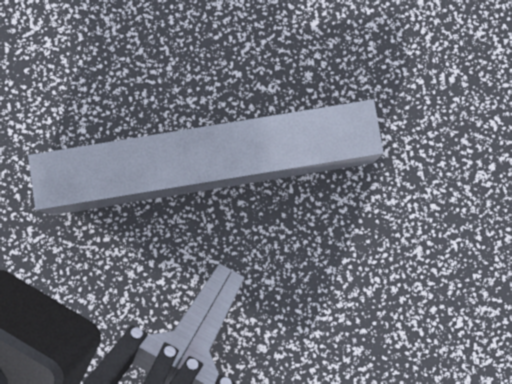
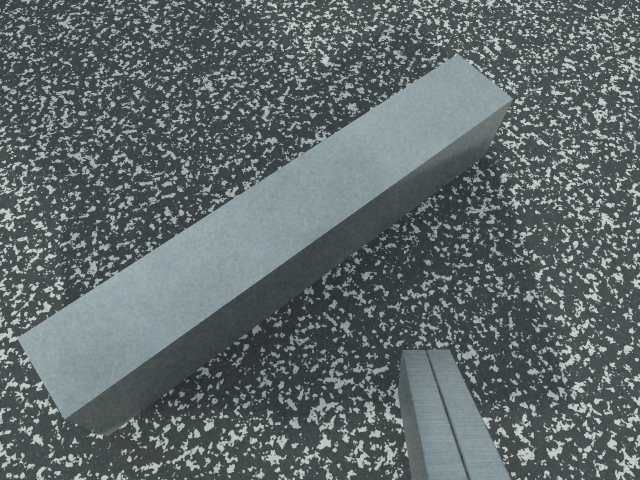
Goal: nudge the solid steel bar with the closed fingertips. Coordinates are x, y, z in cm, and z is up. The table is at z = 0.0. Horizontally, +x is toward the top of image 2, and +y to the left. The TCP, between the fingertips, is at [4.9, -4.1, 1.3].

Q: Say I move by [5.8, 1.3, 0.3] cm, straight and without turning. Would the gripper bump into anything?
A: Yes

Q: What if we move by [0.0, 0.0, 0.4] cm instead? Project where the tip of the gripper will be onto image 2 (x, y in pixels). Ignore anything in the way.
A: [426, 368]
